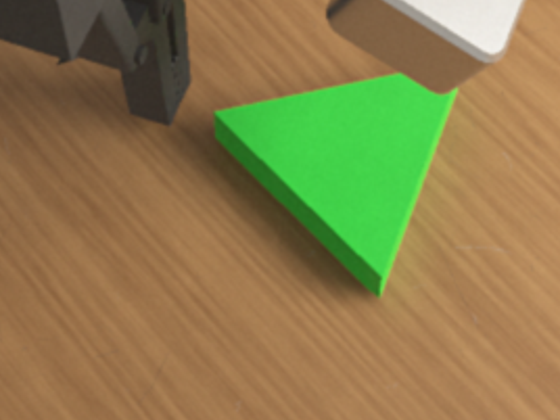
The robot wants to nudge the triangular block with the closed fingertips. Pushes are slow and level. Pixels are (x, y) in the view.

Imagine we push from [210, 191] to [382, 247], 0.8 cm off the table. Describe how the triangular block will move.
It slides, and turns counterclockwise by about 20° (seen from above).
